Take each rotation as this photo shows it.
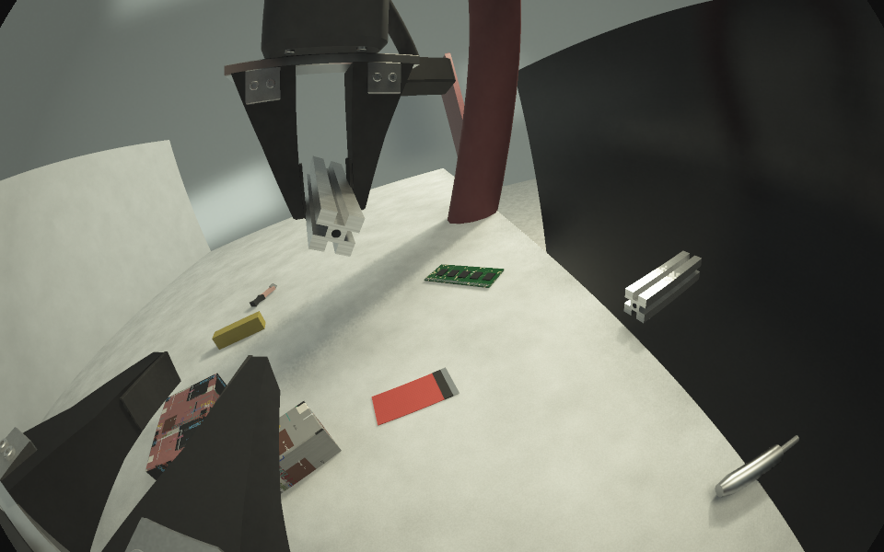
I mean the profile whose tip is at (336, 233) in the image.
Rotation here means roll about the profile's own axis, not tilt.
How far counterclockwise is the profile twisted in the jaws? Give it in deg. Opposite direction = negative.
-22
